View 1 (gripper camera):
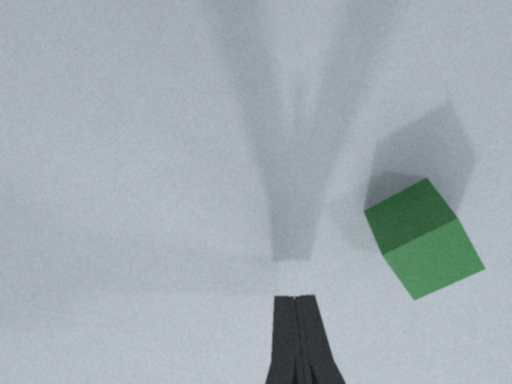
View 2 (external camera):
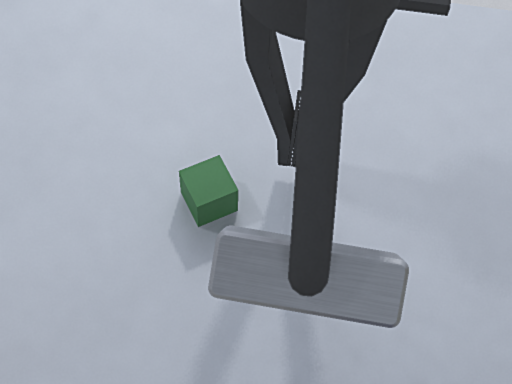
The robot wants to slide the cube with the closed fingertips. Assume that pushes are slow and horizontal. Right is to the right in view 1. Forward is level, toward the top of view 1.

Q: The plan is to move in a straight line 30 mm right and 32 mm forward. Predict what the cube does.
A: It slides, and turns clockwise by about 35° (seen from above).

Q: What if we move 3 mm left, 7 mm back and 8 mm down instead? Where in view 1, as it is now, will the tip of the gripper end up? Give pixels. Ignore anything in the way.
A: (283, 309)

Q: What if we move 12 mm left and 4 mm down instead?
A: (260, 306)
